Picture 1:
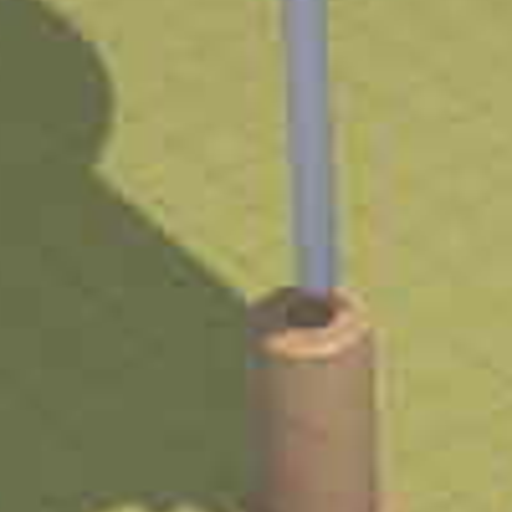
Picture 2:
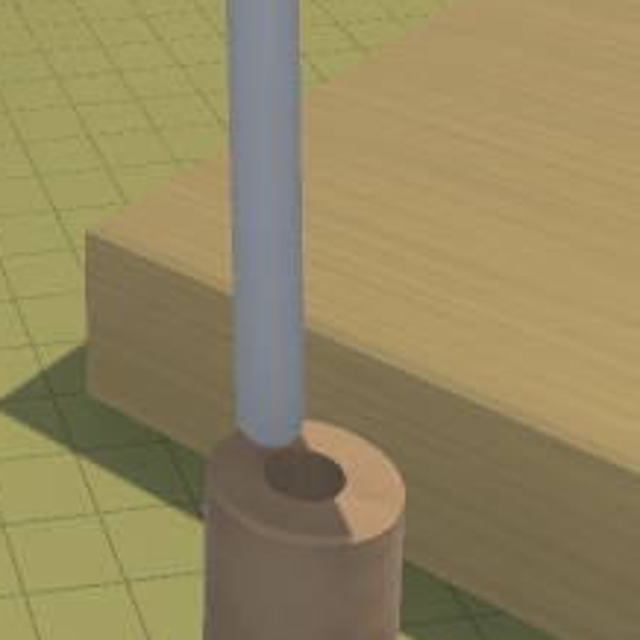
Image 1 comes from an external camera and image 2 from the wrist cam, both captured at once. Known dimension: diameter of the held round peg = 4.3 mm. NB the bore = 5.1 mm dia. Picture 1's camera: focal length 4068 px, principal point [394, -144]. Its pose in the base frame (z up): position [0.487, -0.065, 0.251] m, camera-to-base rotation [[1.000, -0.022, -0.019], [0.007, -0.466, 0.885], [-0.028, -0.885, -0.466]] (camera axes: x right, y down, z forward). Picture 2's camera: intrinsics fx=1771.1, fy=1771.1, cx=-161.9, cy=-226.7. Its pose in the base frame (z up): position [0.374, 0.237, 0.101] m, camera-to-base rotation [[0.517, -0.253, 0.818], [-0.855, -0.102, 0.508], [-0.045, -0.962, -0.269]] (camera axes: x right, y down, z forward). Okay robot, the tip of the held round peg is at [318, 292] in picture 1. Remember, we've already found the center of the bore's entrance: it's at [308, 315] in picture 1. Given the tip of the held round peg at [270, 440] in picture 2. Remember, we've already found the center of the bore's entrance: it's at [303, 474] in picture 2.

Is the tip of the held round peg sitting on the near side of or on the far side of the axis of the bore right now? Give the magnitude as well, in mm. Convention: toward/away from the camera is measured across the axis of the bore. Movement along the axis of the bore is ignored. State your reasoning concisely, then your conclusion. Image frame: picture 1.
Picture 1: leading end at [318, 292], bore at [308, 315]
Picture 2: leading end at [270, 440], bore at [303, 474]
Let g be the gap along the axis, d the offset away from picture 1's camera, and s the offset to the right in picture 1
s ≈ 1.1 mm
In picture 1 it looks 2.2 mm out along the axis: 0.83 g + 0.56 d = 2.2
In picture 2 it looks -2.1 mm across the axis (right is positive): -0.97 d + 0.23 s = -2.1
Solving: g = 1.0 mm, d = 2.4 mm
So: 2.4 mm to the far side
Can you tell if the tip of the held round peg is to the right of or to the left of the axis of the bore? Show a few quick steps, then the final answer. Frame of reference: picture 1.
Leading end at [318, 292], bore at [308, 315]
Gap along the axis ≈ 1.1 mm
Pushed straight in, it lands at [319, 301]
Its miss has a component of 11.0 px right
Scale that way ≈ 10.26 px/mm
Offset = 11.0 / 10.26 = 1.1 mm
So: Right
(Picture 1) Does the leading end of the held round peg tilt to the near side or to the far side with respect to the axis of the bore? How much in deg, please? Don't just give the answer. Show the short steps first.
If it were straight, the held round peg would be seen about 56° from end-on
It's seen about 58° from end-on
Its top leans 58 - 56 = 2° to the far side, so its leading end points to the near side
So: 2° to the near side
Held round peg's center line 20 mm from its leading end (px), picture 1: [309, 113]
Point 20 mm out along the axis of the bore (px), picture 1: [300, 140]
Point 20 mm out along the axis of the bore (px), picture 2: [312, 191]
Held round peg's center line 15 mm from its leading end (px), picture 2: [266, 231]
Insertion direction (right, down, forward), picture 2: [0.04, 0.96, 0.27]
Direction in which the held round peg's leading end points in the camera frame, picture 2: [0.08, 0.96, 0.26]
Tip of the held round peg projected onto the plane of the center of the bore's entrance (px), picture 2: [270, 454]
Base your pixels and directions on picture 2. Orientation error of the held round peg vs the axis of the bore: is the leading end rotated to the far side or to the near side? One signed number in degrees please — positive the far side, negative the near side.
0
